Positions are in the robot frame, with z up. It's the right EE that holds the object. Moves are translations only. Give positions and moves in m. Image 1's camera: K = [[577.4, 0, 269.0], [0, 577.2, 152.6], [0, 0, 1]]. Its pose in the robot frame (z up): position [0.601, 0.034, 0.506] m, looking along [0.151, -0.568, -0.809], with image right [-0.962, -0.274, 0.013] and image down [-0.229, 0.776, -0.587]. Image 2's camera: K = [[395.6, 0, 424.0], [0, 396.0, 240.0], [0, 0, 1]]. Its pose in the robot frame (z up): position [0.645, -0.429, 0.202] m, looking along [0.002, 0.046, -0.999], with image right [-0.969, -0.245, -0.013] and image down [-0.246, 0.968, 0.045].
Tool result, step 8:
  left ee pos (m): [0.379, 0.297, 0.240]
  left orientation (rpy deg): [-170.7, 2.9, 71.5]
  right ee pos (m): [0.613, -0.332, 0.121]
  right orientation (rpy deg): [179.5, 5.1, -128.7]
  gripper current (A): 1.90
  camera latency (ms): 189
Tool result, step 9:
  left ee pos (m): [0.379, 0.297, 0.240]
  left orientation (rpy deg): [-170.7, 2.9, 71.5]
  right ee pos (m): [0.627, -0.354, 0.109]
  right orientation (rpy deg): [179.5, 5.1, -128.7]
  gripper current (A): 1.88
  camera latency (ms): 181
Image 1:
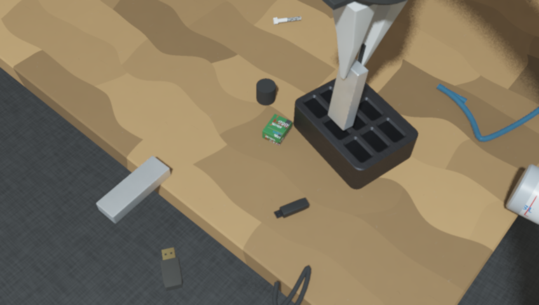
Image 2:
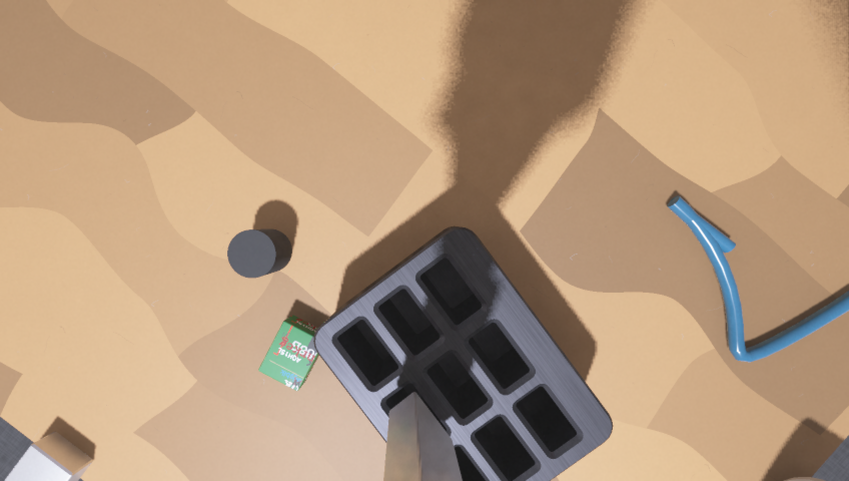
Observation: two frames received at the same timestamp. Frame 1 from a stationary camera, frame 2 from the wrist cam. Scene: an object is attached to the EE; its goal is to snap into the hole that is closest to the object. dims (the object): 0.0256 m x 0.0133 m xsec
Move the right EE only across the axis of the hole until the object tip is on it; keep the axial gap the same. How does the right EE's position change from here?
[0.002, 0.002, 0.000]
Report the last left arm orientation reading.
[-170.7, 2.9, 71.5]
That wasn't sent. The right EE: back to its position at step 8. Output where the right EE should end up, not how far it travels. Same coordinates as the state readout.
[0.613, -0.332, 0.121]
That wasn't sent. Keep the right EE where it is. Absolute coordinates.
[0.627, -0.354, 0.109]
